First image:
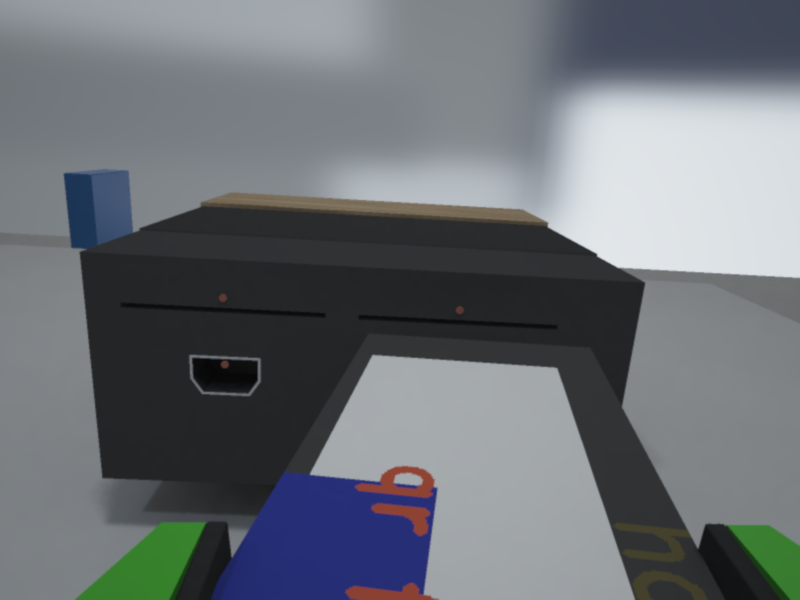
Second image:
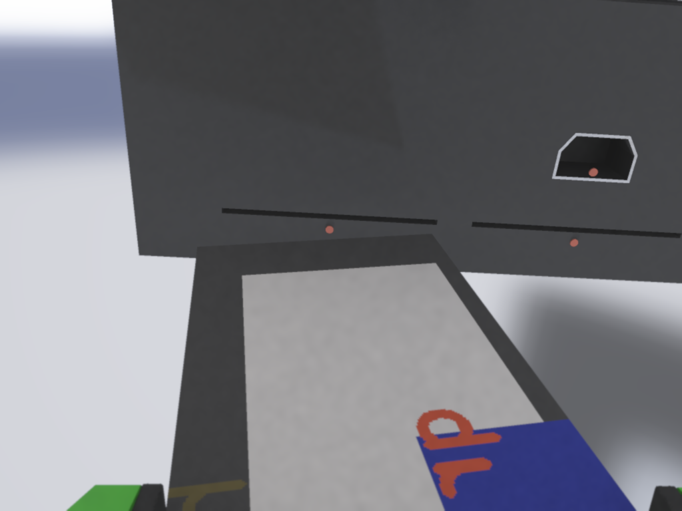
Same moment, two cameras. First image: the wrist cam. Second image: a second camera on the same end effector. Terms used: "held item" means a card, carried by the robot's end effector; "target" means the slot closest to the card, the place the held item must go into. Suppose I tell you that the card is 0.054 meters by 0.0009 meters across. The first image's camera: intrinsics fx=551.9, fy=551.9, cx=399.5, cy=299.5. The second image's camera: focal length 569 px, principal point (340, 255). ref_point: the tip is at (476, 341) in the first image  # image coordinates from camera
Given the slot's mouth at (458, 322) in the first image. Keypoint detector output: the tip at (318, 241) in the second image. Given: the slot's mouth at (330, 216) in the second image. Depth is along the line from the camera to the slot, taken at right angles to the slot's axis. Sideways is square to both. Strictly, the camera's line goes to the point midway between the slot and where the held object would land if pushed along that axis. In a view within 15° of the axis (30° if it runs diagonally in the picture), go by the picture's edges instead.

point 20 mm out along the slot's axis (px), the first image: (468, 348)
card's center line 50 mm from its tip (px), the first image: (473, 447)
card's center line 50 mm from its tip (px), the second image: (362, 382)
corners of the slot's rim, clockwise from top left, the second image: (225, 208), (434, 219), (433, 224), (225, 213)
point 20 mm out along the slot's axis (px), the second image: (329, 251)
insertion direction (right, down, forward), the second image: [-0.01, -0.45, 0.89]
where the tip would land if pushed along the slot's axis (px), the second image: (320, 216)
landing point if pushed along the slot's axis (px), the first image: (468, 322)
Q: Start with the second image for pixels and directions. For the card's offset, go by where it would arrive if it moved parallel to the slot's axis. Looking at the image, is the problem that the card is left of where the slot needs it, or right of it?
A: It's left of it.
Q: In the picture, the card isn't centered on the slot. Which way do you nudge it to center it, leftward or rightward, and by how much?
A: Rightward, 3 mm
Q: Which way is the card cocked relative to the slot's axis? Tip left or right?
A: left
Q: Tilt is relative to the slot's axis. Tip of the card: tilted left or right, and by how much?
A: Left by 9°
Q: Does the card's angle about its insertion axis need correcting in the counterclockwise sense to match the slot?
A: No.
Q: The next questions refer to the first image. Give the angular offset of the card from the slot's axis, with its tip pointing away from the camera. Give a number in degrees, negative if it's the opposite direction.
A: 4
